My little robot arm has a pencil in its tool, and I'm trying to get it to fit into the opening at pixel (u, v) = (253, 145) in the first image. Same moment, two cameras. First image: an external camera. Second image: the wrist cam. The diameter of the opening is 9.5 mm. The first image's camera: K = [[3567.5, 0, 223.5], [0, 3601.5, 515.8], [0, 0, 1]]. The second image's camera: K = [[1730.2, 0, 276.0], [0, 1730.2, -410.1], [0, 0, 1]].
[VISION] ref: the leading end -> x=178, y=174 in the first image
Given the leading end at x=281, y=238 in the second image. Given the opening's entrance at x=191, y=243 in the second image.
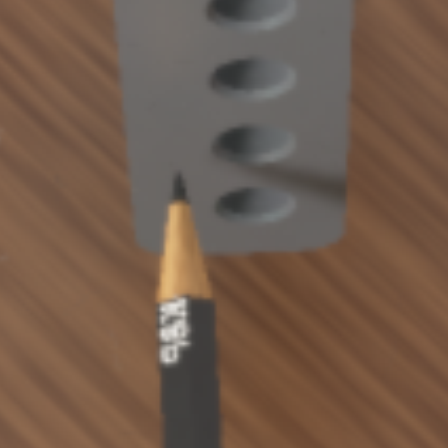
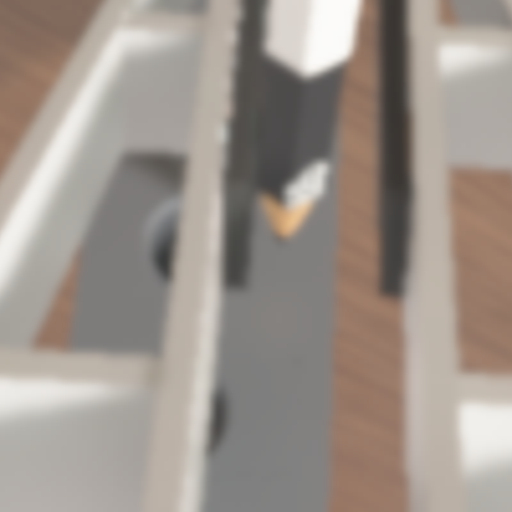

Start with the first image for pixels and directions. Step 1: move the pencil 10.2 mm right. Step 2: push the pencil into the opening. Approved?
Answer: Yes. It's already straight, so go ahead.
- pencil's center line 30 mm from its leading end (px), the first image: x=189, y=384
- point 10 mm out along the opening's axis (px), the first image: x=256, y=213
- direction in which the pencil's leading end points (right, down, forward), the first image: [-0.05, -0.93, 0.36]
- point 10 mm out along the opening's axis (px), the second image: x=193, y=210
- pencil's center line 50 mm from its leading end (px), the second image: x=306, y=36
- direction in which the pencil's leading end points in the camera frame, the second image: [-0.05, 0.66, 0.75]
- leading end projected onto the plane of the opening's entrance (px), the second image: x=278, y=251
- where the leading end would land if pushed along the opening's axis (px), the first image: x=177, y=147
